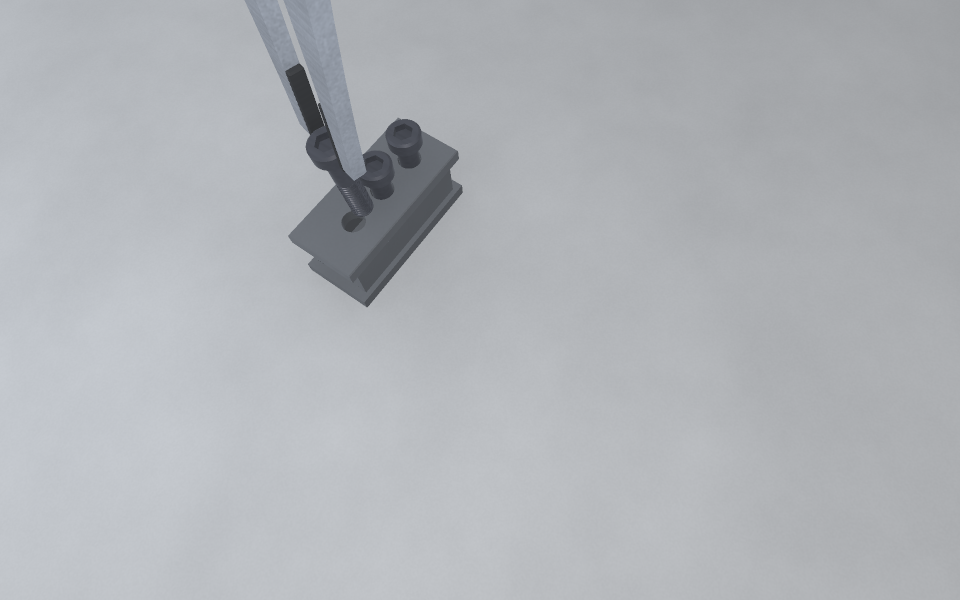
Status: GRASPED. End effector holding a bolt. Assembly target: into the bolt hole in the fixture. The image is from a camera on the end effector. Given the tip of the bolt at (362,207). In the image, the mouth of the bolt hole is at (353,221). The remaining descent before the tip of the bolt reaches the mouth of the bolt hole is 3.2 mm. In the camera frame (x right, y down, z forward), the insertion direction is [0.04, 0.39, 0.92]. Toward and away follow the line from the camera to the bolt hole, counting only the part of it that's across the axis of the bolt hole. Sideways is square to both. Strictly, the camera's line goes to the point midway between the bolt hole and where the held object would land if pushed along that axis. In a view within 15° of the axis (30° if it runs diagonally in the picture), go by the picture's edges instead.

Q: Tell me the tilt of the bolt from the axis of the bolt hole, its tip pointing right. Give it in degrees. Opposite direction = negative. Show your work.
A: Tip at (362,207)
30 mm back along its center line: (334,156)
If it were straight, that would be at (339,152)
The difference has a component of 6.7 px left
At about 3.41 px/mm, that's 6.7 / 3.41 = 2.0 mm
Its tail end leans asin(2.0 / 30) = 4° that way, so its tip points right
Answer: +4

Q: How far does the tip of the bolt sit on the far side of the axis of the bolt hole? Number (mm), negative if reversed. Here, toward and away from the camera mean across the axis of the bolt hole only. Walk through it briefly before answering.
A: Tip at (362,207), bolt hole at (353,221)
Gap along the axis ≈ 3.2 mm
Pushed straight in, it lands at (364,212)
Its miss has a component of 4.2 px away from the camera
Scale that way ≈ 2.43 px/mm
Offset = 4.2 / 2.43 = 1.7 mm
Answer: +1.7

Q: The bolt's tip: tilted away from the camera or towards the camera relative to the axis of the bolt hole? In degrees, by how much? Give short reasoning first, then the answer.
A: Tip at (362,207)
30 mm back along its center line: (334,156)
If it were straight, that would be at (339,152)
The difference has a component of 1.2 px towards the camera
At about 2.72 px/mm, that's 1.2 / 2.72 = 0.4 mm
Its tail end leans asin(0.4 / 30) = 1° that way, so its tip points away from the camera
Answer: 1° away
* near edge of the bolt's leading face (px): (366,216)
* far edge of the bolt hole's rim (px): (349,211)
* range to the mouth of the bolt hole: 20.3 cm
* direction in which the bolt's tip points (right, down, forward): [0.09, 0.35, 0.93]
